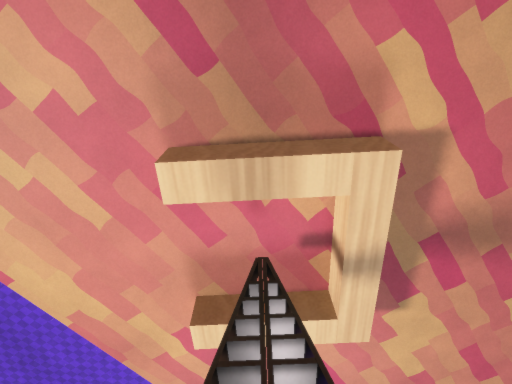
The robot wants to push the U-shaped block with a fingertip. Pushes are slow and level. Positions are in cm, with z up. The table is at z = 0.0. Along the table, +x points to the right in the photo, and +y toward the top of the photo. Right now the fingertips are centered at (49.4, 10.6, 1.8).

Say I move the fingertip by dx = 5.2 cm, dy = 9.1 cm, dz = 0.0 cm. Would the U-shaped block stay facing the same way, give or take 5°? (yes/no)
no

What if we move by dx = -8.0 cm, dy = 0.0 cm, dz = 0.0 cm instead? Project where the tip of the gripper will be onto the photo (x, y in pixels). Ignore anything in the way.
(109, 265)

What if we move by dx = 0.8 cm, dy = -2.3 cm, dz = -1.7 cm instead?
(274, 275)
